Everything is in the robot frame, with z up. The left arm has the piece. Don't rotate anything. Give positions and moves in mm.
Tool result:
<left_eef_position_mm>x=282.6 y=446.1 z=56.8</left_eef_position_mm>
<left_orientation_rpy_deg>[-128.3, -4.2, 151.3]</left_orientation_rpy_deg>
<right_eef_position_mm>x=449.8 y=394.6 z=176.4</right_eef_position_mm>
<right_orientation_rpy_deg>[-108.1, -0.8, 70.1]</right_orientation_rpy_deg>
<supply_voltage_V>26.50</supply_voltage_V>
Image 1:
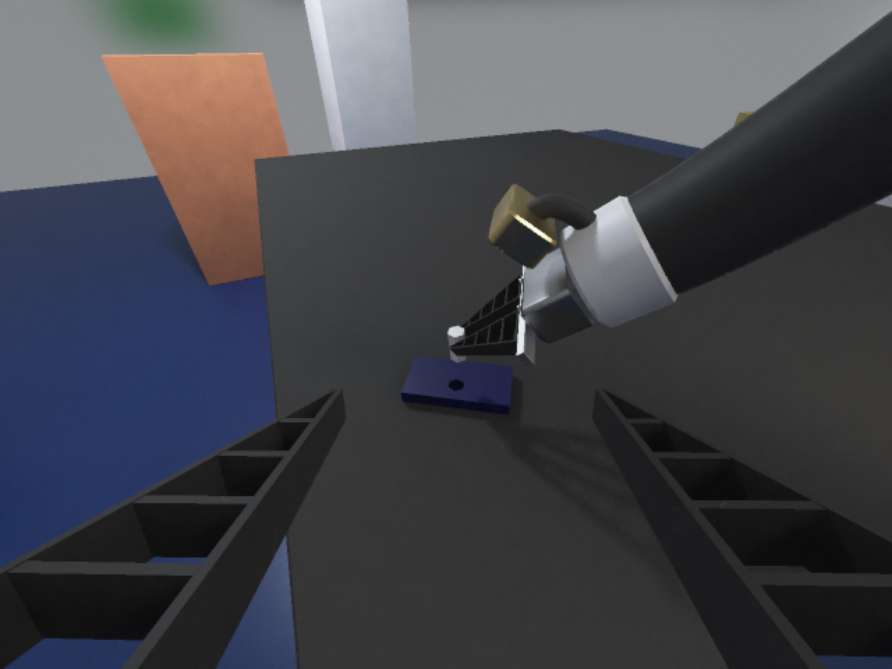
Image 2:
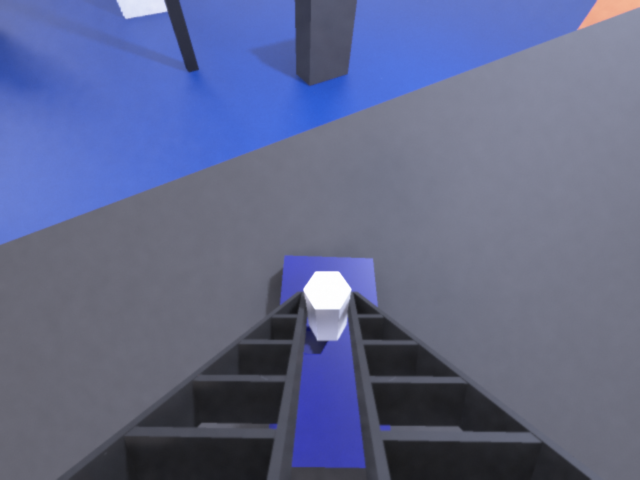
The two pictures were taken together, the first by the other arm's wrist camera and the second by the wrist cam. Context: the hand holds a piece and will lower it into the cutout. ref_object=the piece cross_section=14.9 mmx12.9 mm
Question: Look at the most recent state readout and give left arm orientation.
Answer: [-128.3, -4.2, 151.3]
